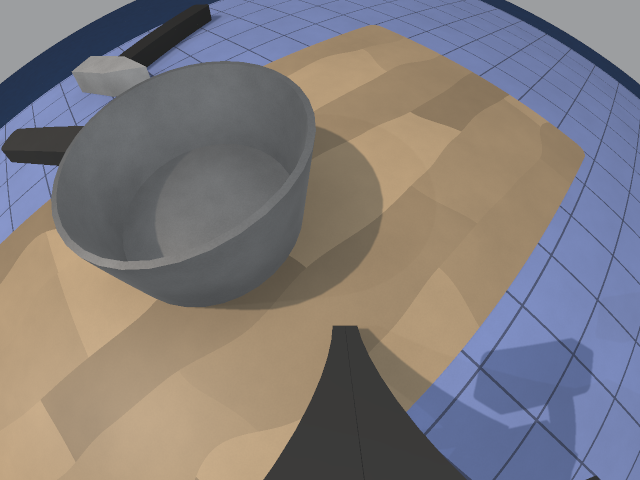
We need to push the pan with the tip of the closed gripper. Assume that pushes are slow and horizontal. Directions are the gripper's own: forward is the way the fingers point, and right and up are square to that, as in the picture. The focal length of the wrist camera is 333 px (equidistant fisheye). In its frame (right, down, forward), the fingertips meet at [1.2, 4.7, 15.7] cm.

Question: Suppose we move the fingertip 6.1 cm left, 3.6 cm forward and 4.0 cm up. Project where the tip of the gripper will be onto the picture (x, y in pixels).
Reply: [234, 239]

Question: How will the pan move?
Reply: It slides along with almost no turn.

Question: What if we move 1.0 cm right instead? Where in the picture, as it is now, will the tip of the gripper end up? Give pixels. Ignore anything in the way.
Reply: [365, 336]

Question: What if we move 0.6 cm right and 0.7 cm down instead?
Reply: [356, 350]

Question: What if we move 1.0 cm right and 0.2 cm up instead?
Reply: [363, 332]
